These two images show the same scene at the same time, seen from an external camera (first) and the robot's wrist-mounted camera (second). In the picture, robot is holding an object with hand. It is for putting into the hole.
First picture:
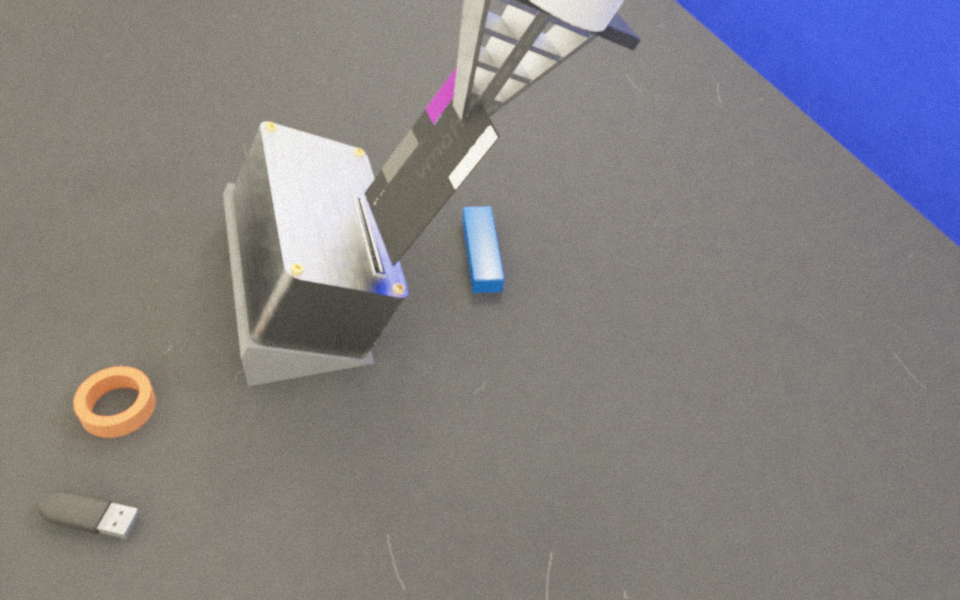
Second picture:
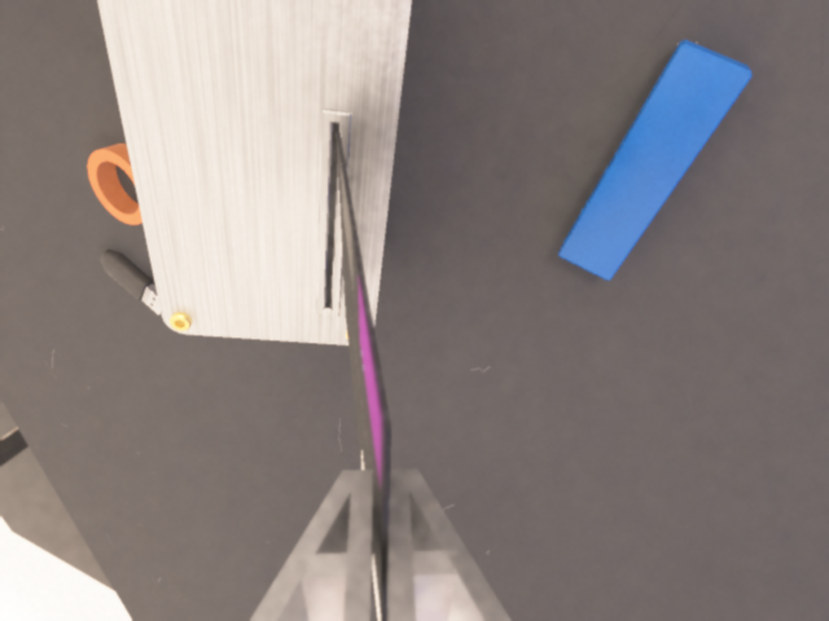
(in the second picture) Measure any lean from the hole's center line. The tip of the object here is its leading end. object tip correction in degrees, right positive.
7
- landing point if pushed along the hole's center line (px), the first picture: [374, 233]
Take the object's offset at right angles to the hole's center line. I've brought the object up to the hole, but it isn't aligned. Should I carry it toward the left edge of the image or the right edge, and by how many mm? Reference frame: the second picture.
The left edge, 3 mm
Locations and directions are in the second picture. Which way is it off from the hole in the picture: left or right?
Right
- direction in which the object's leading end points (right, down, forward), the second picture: [-0.17, -0.61, 0.77]
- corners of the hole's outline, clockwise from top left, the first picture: [358, 198], [361, 199], [381, 269], [377, 269]
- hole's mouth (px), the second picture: [331, 228]
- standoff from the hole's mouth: 4 mm
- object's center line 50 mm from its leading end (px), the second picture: [360, 369]
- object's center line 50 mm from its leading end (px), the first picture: [433, 156]
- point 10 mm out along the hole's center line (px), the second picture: [328, 247]
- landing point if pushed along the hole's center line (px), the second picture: [343, 228]
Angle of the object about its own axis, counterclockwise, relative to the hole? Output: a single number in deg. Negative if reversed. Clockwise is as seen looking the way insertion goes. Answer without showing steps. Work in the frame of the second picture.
5
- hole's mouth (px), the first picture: [369, 232]
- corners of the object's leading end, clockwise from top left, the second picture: [336, 137], [340, 137], [348, 312], [345, 312]
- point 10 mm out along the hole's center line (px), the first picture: [377, 218]
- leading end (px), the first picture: [378, 228]
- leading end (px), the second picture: [343, 235]
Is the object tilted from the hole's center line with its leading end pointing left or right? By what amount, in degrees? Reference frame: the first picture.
left, 6 degrees
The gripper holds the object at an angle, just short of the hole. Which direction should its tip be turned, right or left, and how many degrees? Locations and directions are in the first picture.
Right, 6 degrees
